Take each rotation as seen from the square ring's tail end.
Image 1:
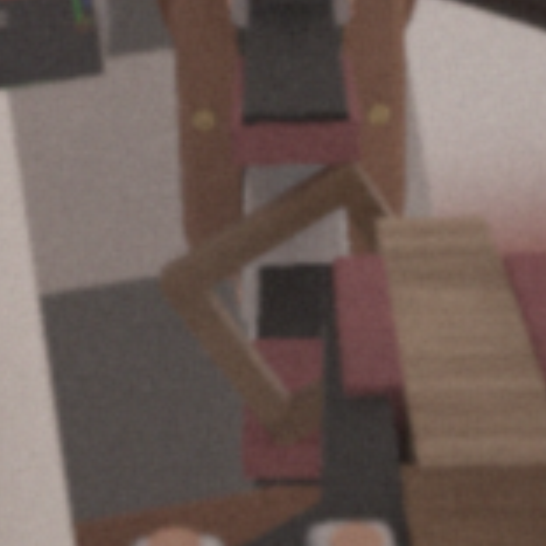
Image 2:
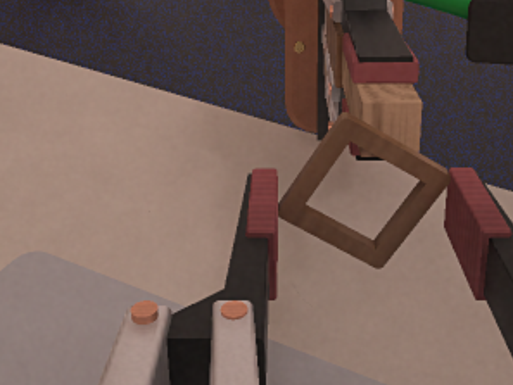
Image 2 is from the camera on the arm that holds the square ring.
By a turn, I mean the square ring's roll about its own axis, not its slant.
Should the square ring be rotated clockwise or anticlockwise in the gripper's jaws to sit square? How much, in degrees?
anticlockwise, 31.6°
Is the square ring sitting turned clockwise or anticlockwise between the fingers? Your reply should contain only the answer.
clockwise
